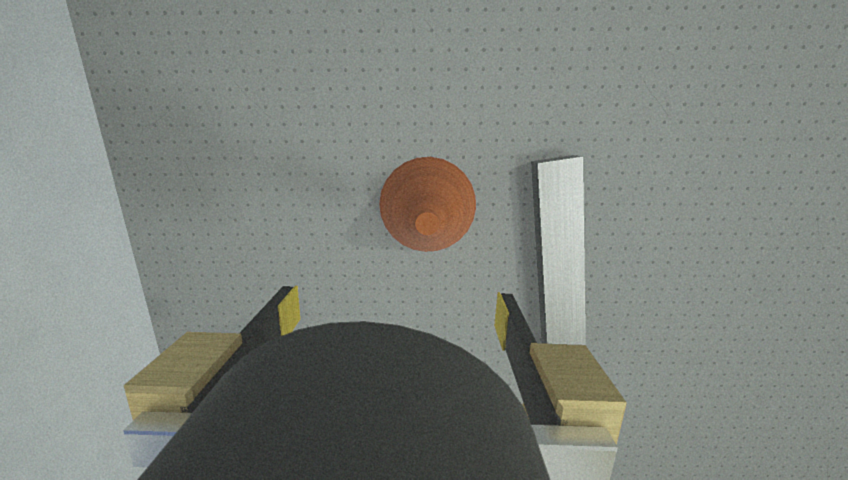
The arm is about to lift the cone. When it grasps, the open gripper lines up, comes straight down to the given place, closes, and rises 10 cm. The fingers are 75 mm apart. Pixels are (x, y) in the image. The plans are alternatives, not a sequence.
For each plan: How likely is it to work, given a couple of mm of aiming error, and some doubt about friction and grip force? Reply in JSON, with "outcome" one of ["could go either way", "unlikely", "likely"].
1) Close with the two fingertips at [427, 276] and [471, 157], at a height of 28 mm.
{"outcome": "could go either way"}
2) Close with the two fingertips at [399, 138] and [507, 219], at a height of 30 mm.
{"outcome": "unlikely"}
